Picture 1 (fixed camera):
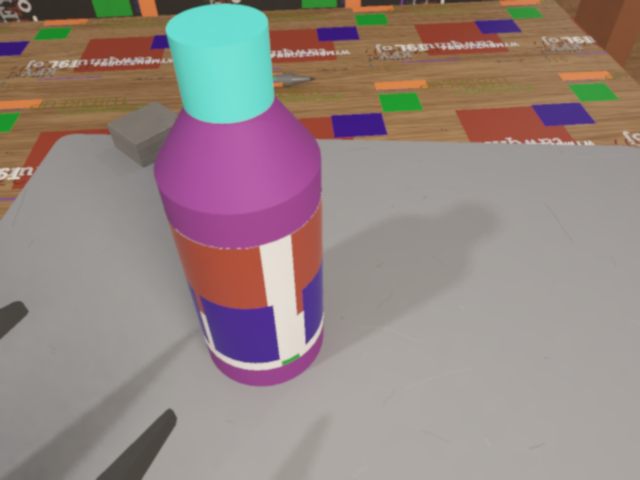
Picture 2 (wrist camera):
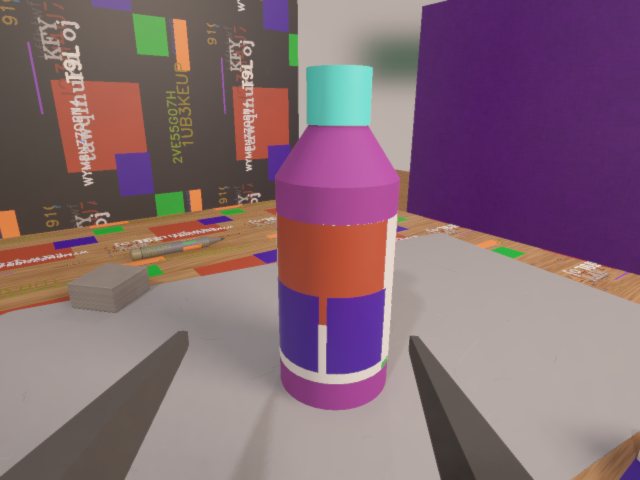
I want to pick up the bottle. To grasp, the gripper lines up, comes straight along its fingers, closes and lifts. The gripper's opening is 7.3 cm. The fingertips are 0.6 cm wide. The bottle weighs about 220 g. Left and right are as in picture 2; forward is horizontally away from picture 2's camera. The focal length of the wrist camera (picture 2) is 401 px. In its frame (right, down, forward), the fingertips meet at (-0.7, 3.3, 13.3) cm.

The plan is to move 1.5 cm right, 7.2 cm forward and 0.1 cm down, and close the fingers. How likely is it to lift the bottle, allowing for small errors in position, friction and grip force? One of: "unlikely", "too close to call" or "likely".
likely

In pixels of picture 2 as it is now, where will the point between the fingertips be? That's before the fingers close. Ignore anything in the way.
(334, 262)

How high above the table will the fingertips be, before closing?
6.3 cm

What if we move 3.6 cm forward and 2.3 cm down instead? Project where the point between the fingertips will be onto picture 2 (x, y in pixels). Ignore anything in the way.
(302, 340)

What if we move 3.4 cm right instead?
(401, 340)
